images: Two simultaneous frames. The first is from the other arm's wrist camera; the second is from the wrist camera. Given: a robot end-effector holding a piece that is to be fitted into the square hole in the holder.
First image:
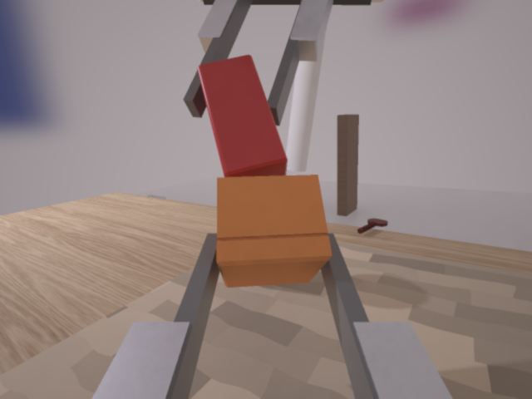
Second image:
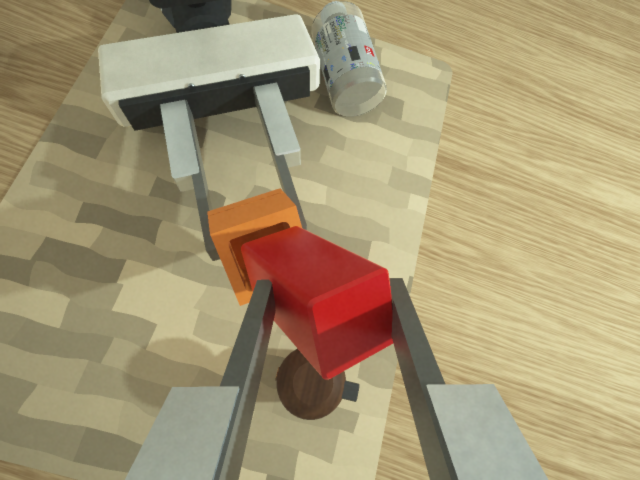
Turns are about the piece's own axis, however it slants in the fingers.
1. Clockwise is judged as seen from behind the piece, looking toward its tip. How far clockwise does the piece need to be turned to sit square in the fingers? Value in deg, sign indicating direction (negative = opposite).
10
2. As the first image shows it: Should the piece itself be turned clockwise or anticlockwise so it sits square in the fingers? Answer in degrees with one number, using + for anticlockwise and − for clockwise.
10
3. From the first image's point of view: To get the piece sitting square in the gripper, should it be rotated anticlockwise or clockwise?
Anticlockwise
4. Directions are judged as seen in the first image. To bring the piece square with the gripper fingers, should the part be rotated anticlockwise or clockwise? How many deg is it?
Anticlockwise, 10°
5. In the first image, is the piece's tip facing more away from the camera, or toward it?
Toward
